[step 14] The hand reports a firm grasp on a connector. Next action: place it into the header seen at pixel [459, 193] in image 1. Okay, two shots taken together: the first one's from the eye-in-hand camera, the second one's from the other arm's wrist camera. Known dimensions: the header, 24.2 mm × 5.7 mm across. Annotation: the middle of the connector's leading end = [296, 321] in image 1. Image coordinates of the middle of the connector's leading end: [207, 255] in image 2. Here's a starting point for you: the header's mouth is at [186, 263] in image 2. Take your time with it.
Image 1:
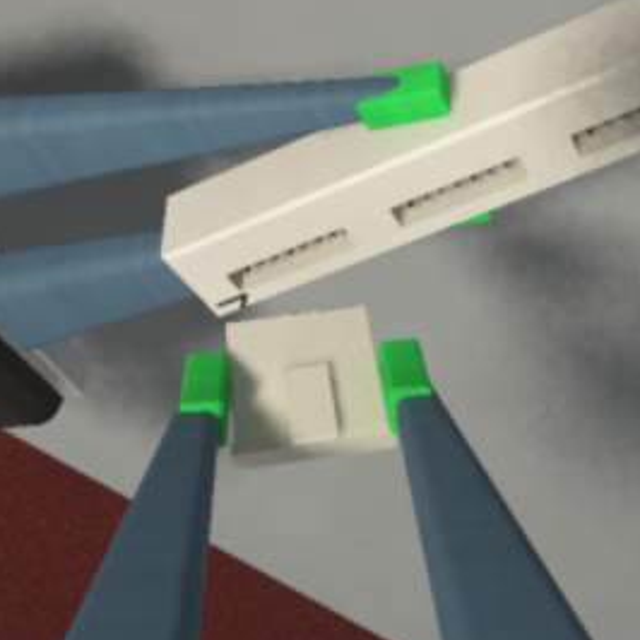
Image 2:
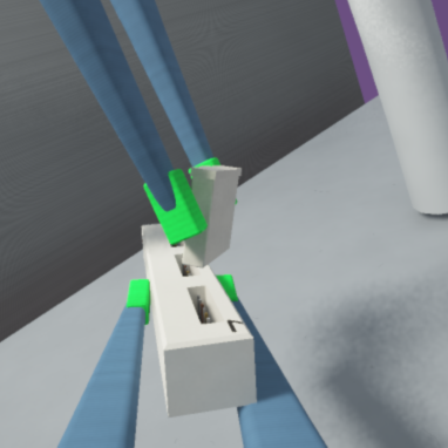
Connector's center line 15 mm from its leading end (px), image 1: [308, 404]
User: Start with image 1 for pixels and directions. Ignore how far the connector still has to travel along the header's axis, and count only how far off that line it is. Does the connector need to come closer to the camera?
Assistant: Yes.
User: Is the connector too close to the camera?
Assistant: No.
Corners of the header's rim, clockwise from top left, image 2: [173, 254], [189, 252], [201, 275], [182, 277]
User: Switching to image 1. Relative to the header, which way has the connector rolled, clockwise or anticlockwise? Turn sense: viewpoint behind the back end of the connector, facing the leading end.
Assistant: Clockwise
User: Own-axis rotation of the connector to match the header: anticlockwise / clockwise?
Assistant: Anticlockwise
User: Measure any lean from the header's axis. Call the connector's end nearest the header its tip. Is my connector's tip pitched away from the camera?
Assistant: No.
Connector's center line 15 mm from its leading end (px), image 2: [215, 197]
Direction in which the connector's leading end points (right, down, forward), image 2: [-0.12, 0.99, 0.06]
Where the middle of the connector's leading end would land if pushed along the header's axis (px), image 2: [210, 302]
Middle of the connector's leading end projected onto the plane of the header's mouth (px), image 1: [295, 266]
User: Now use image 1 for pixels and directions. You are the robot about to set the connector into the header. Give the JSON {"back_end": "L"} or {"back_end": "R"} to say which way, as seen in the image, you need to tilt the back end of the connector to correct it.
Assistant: {"back_end": "L"}
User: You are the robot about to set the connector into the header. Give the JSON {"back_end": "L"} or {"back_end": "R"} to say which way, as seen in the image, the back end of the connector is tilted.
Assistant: {"back_end": "R"}
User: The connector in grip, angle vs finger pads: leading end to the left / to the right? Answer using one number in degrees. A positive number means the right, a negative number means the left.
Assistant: -5
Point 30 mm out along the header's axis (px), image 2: [180, 173]
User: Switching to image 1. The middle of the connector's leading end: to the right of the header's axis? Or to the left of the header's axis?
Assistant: Left
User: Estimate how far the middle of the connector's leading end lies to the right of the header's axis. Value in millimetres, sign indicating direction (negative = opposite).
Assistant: -30.2
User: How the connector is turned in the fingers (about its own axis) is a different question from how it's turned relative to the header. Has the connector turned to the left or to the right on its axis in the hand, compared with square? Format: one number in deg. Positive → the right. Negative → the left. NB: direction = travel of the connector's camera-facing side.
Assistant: 1
